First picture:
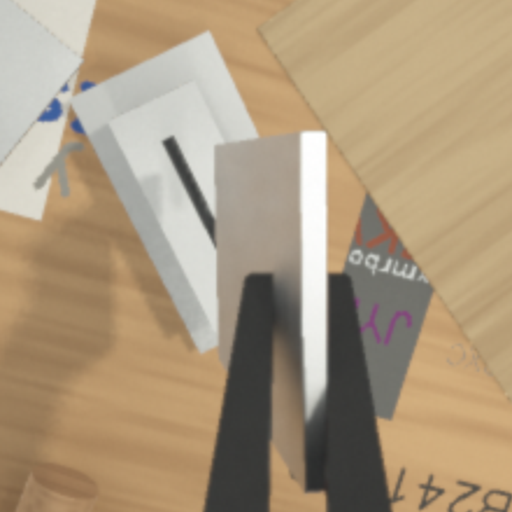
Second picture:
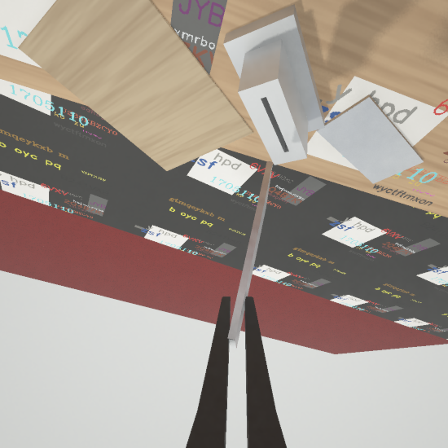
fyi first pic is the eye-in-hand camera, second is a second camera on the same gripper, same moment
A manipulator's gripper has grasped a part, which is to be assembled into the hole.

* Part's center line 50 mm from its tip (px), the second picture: [247, 275]
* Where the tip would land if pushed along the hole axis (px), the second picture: [272, 126]
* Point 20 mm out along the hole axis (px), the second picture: [273, 152]

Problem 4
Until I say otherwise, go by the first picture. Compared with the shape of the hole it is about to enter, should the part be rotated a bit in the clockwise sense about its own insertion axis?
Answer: No

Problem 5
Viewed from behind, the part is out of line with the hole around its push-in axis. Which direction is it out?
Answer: Clockwise
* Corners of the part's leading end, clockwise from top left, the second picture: [267, 160], [273, 161], [266, 206], [261, 205]
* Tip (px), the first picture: [223, 252]
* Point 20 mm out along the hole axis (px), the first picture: [209, 231]
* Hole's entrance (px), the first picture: [207, 218]

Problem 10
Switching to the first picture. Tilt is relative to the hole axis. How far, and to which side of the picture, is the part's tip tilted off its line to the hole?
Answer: 5° to the left
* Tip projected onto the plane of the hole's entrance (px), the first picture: [216, 220]

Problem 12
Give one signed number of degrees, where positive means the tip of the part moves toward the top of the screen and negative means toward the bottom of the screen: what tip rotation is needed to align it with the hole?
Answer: 5

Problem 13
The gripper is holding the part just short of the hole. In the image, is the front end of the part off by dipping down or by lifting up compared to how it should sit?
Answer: down
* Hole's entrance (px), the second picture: [276, 127]
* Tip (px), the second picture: [266, 186]
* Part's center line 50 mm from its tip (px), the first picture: [267, 283]

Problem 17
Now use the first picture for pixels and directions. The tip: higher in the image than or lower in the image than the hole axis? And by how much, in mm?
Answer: Lower, 0.6 mm
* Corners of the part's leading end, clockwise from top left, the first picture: [213, 144], [228, 144], [232, 357], [218, 358]

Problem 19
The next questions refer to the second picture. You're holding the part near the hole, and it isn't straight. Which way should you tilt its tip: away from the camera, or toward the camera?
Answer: away

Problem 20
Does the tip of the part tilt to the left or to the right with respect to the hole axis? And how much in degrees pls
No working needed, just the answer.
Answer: Right, 5°
